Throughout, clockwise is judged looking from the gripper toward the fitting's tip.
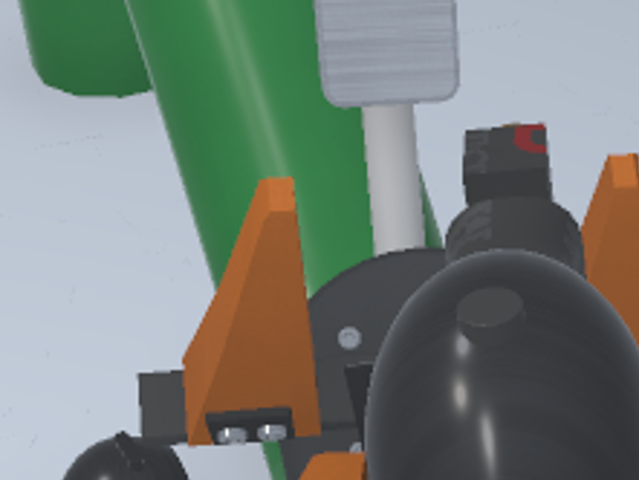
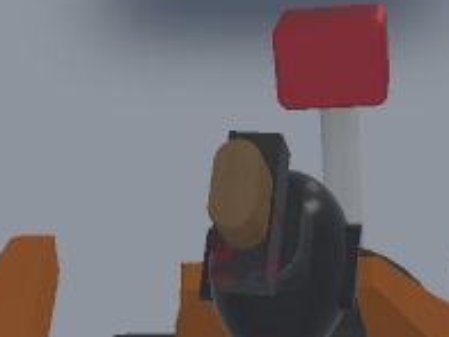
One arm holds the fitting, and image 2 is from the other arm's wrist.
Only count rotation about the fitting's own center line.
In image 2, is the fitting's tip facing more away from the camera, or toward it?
toward

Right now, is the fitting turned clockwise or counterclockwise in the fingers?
counterclockwise
